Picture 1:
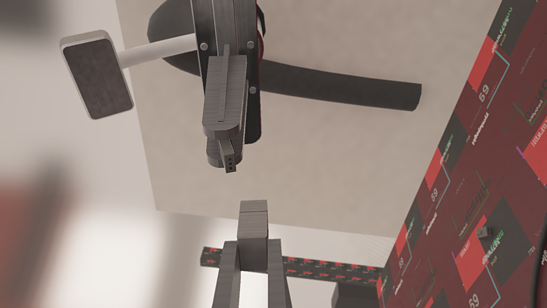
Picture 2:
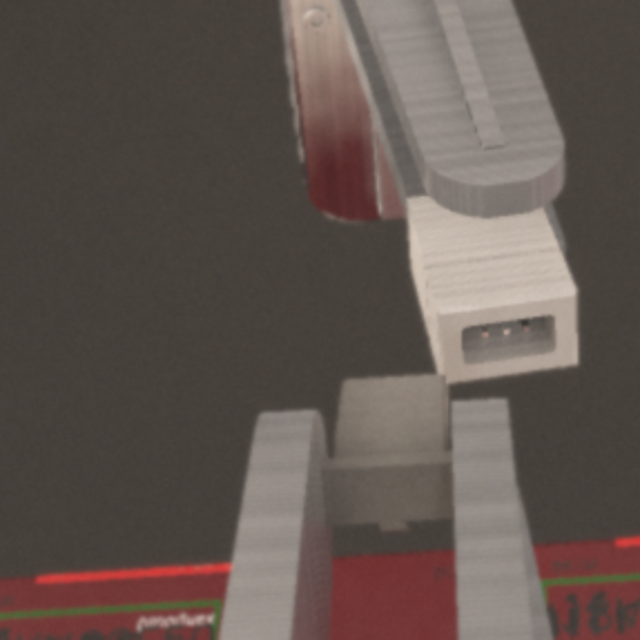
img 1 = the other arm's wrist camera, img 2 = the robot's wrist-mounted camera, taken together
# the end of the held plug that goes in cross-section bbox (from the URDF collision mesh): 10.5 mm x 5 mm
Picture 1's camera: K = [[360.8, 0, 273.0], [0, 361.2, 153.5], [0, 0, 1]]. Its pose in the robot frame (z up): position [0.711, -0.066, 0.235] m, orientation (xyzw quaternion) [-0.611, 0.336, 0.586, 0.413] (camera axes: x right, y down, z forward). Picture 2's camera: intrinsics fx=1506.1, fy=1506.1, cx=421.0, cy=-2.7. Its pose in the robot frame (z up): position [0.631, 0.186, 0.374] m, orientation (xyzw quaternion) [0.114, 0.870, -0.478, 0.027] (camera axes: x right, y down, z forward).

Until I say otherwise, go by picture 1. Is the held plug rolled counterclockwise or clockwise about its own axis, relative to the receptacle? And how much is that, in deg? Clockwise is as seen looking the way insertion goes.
0.0°

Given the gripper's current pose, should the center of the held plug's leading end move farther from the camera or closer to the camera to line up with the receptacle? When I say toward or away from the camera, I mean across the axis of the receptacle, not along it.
farther

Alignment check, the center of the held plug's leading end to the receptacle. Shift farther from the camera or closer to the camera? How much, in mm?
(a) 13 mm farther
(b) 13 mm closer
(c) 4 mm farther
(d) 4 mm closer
a

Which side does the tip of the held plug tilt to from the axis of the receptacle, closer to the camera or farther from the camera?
farther
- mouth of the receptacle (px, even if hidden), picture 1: (254, 215)
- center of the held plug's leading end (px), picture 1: (230, 163)
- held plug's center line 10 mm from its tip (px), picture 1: (226, 152)
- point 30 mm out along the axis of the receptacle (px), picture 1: (256, 180)
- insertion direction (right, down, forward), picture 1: [0.02, 0.44, -0.90]
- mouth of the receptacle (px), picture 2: (509, 340)
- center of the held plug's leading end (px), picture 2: (395, 398)
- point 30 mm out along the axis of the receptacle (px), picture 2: (572, 533)
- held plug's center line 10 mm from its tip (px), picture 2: (393, 447)
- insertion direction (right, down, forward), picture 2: [-0.16, -0.44, 0.88]
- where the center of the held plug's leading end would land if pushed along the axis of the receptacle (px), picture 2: (371, 283)
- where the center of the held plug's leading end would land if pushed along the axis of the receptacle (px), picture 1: (226, 185)

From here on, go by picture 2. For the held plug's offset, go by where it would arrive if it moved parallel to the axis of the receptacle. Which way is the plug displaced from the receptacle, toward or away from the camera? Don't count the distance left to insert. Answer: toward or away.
toward

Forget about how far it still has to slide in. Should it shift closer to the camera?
No
